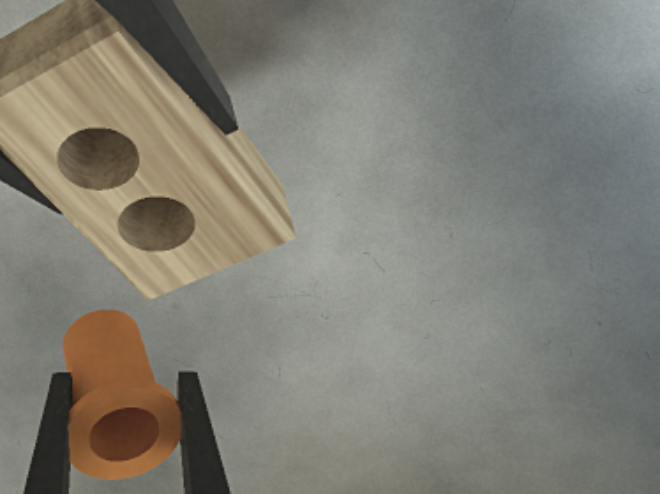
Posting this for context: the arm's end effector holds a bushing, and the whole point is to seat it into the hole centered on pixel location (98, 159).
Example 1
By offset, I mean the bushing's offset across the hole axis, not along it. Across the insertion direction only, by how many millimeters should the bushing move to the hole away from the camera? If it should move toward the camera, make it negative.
-23.7 mm
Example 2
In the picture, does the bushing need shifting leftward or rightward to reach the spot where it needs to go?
It needs shifting leftward.
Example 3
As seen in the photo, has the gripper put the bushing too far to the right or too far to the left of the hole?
It has put it too far to the right.
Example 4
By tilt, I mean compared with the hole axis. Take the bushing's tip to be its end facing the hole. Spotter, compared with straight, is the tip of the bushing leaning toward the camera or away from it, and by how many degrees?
Away from the camera, 12°
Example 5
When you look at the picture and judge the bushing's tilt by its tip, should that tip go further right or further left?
The tip should go further right.
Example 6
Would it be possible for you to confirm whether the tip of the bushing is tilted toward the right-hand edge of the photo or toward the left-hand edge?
It is tilted toward the left-hand edge.
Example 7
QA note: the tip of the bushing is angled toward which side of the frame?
Left
